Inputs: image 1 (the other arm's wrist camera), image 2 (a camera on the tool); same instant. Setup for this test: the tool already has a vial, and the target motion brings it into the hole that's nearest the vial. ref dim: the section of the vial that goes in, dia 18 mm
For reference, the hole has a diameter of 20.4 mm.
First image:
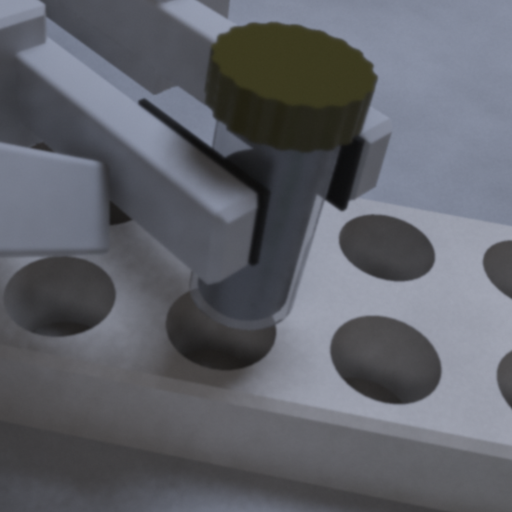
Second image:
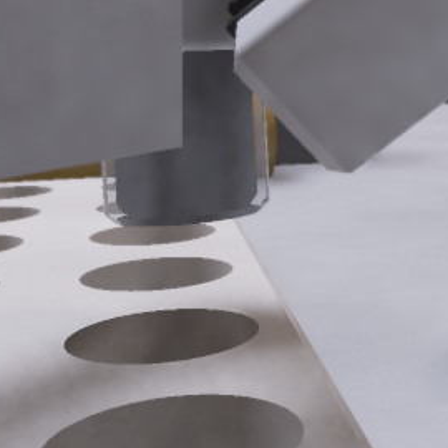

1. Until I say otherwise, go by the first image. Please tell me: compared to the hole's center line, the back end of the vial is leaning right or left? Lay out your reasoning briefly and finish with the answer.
Tip at x=241, y=294
30 mm back along its center line: x=274, y=148
If it were straight, that would be at x=266, y=151
The difference has a component of 7.3 px right
At about 6.95 px/mm, that's 7.3 / 6.95 = 1.1 mm
Its back end leans asin(1.1 / 30) = 2° that way, so its tip points left
Answer: right
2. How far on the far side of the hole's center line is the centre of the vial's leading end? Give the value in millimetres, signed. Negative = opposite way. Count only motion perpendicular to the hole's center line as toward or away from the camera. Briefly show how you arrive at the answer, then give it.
The first image: tip at x=241, y=294, hole at x=221, y=325
The second image: tip at x=189, y=214, hole at x=163, y=333
Let g be the gap along the axis, d the offset away from the first image's camera, and s the offset to the right in the first image
s ≈ 2.5 mm
In the first image it looks 5.8 mm out along the axis: 0.66 g + 0.75 d - 0.01 s = 5.8
In the second image it looks 12.6 mm out along the axis: 0.96 g - 0.01 d + 0.27 s = 12.6
Solving: g = 12.4 mm, d = -3.1 mm
Answer: -3.1
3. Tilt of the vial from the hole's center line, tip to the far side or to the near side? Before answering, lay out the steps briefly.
If it were straight, the vial would be seen about 44° from end-on
It's seen about 46° from end-on
Its back end leans 46 - 44 = 2° to the far side, so its tip points to the near side
Answer: near side
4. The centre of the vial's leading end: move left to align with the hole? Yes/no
yes
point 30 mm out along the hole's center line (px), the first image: x=241, y=200
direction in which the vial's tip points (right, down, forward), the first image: [-0.14, 0.74, 0.66]
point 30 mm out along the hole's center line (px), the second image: x=159, y=57
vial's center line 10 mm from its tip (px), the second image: x=184, y=124
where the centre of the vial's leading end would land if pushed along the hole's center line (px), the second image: x=190, y=324
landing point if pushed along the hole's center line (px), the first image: x=232, y=340
